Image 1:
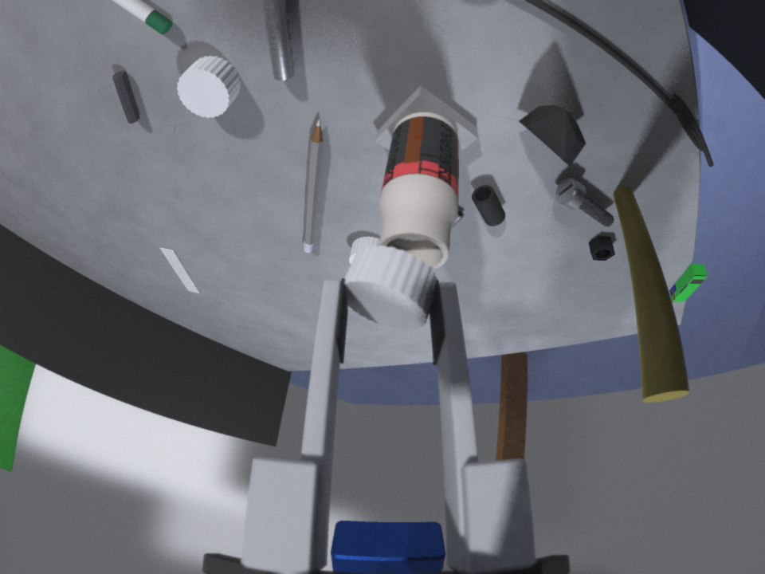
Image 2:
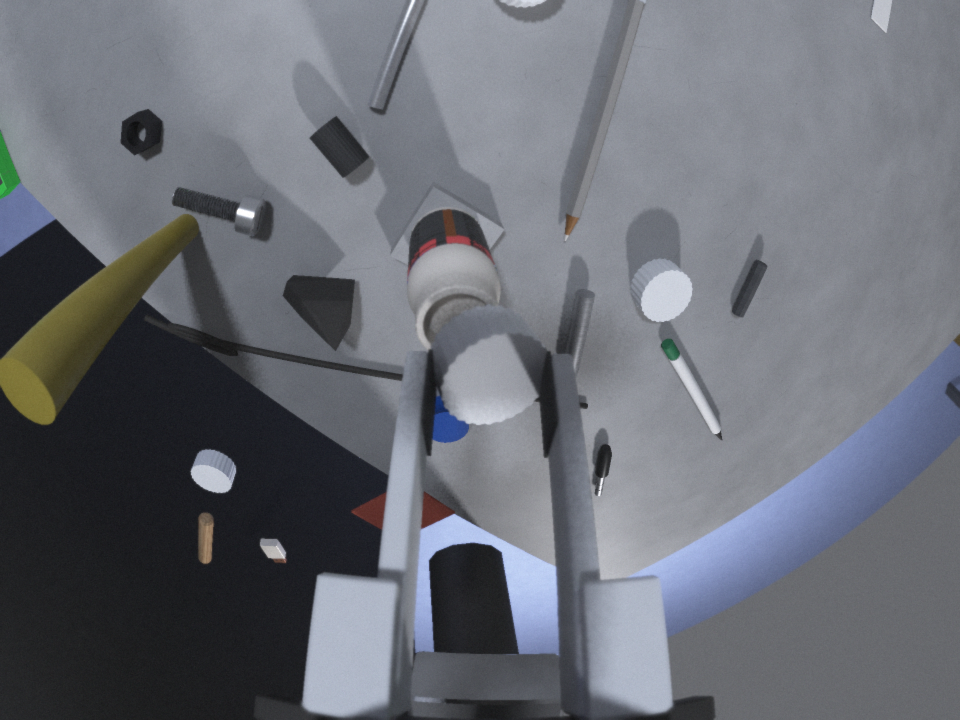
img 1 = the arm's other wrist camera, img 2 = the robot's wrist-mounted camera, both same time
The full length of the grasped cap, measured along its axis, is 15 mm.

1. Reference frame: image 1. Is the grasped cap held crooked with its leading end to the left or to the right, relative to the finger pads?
right
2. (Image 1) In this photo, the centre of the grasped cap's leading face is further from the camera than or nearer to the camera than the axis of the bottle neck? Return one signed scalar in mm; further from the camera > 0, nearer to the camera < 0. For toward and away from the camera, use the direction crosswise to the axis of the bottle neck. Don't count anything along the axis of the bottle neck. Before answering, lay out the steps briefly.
Image 1: leading end at (395, 273), bottle neck at (413, 253)
Image 2: leading end at (481, 351), bottle neck at (458, 325)
Let g be the gap along the axis, d the offset away from image 1's camera, and s the offset to the right in image 1
s ≈ -6.1 mm
In image 1 it looks 8.3 mm out along the axis: 0.84 g + 0.55 d + 0.01 s = 8.3
In image 2 it looks 9.2 mm out along the axis: 0.54 g - 0.84 d - 0.1 s = 9.2
Solving: g = 11.7 mm, d = -2.7 mm
=> -2.7
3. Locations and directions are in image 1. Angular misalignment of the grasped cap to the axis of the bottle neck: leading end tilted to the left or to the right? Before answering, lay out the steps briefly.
Leading end at (395, 273)
10 mm back along its center line: (387, 295)
If it were straight, that would be at (392, 296)
The difference has a component of 5.3 px to the left
At about 2.69 px/mm, that's 5.3 / 2.69 = 2.0 mm
Its rear end leans asin(2.0 / 10) = 12° that way, so its leading end points to the right
=> right
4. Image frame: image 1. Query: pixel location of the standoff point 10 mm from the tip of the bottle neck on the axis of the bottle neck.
(411, 274)
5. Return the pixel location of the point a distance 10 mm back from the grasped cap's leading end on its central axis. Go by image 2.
(491, 371)
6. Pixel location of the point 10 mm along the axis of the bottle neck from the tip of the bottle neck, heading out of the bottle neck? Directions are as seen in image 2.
(461, 342)
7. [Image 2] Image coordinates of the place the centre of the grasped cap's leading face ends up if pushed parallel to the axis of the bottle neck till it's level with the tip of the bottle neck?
(477, 331)
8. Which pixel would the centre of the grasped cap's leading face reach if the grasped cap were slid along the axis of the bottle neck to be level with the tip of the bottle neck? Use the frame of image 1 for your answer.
(399, 248)
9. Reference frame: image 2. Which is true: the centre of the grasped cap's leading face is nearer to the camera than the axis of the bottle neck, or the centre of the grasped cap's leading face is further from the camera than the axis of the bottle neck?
further
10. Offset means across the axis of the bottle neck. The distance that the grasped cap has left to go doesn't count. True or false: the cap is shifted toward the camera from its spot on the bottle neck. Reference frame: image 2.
False
